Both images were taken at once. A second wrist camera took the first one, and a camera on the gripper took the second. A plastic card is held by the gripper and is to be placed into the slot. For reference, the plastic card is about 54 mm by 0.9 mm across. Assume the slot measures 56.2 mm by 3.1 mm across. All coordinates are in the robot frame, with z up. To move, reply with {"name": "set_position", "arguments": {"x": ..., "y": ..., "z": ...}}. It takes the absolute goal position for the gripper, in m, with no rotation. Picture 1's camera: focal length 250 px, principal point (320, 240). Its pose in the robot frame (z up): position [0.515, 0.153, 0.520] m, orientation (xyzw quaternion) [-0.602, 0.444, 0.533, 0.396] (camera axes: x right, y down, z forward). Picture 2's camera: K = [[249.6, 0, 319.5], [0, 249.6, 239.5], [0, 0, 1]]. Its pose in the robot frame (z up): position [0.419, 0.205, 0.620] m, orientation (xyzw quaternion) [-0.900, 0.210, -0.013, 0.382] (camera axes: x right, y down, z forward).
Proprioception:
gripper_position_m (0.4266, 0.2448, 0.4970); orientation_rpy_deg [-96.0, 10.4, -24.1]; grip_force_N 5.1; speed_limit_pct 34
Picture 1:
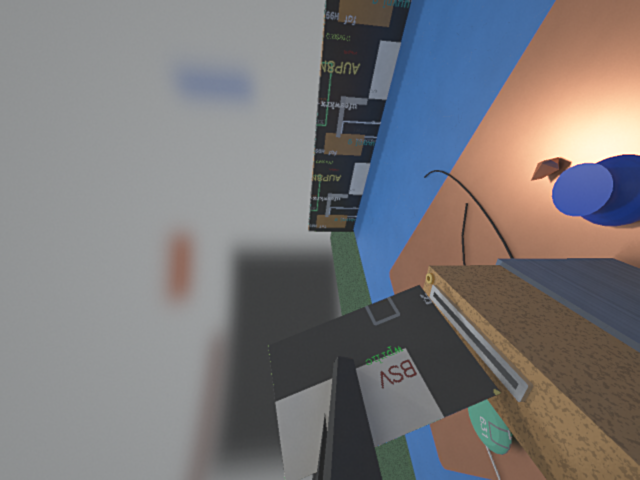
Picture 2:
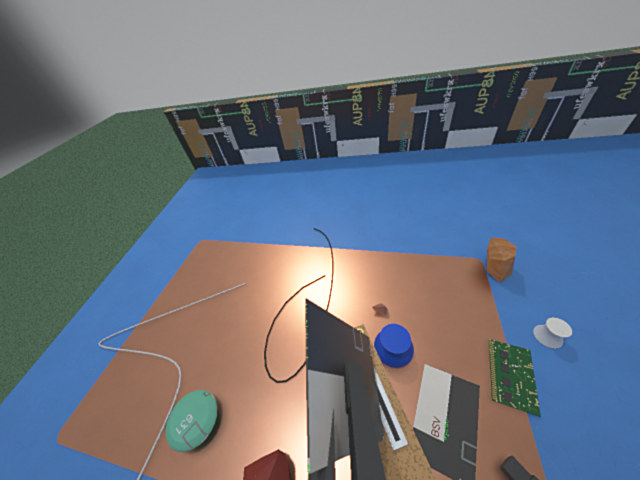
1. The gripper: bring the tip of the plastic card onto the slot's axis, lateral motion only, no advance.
{"name": "set_position", "arguments": {"x": 0.4264, "y": 0.2444, "z": 0.4970}}
